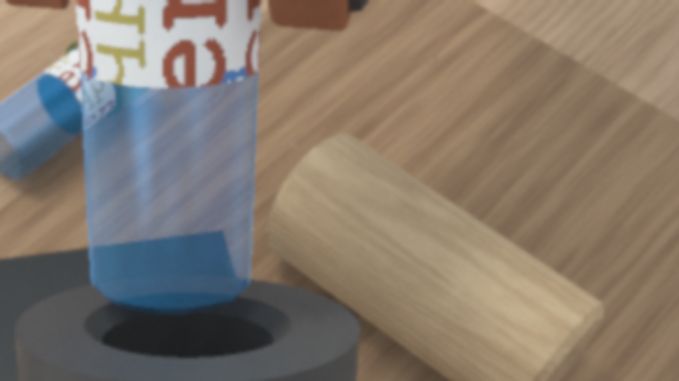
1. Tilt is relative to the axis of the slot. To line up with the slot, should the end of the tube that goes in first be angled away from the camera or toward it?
toward
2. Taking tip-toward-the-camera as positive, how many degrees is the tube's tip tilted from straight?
-7 degrees
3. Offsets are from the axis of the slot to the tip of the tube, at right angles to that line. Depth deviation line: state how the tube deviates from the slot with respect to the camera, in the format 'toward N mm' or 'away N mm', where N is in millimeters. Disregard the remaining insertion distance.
away 4.9 mm
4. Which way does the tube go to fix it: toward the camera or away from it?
Toward the camera, 4.9 mm.
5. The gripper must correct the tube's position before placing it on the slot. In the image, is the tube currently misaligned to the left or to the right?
To the left
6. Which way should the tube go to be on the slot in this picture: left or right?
right
